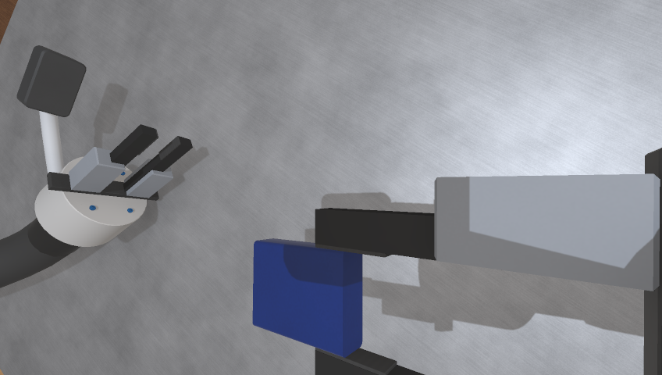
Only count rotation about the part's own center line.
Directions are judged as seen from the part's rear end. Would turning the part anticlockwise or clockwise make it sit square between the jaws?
anticlockwise

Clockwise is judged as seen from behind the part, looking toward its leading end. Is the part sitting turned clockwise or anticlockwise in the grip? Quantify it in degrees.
clockwise, 2 degrees

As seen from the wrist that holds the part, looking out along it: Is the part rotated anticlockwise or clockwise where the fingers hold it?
clockwise
